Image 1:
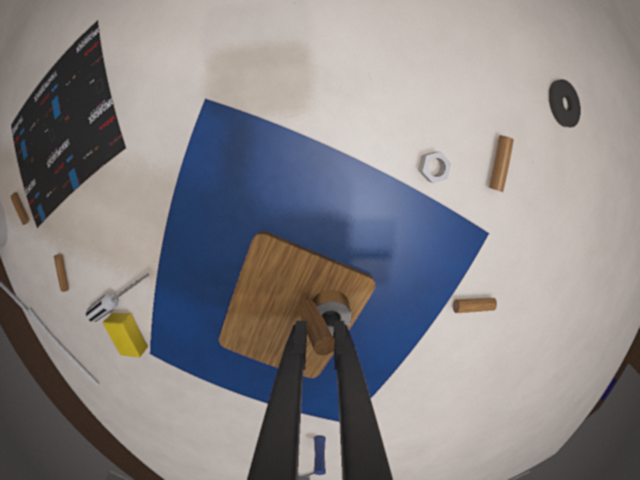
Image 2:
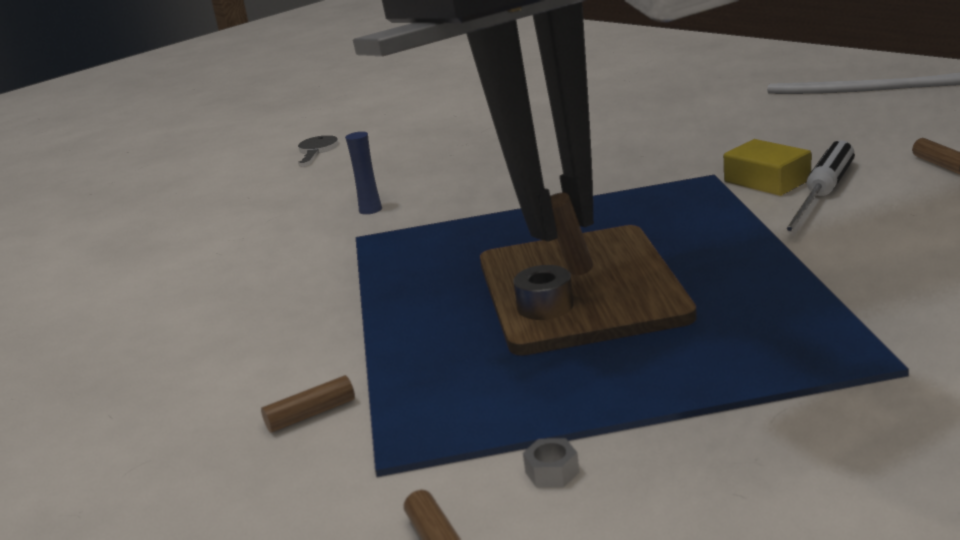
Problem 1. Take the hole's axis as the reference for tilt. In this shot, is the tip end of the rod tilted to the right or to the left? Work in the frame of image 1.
It's tilted to the left.
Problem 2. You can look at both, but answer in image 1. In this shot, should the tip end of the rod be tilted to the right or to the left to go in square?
It should be tilted to the right.
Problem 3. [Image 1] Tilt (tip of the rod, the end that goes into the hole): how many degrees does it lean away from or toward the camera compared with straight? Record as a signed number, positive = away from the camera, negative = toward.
3°
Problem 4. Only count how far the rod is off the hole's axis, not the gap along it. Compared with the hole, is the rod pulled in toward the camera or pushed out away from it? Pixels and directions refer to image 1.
Pulled in
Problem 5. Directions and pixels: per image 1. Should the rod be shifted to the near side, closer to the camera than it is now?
No
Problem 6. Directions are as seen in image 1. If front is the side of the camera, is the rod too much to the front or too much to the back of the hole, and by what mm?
Too much to the front, 9.6 mm.
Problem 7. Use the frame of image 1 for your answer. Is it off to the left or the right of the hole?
left
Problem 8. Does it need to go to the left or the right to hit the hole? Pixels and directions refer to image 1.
right
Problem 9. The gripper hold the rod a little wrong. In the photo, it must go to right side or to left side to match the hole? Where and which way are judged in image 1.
Right side
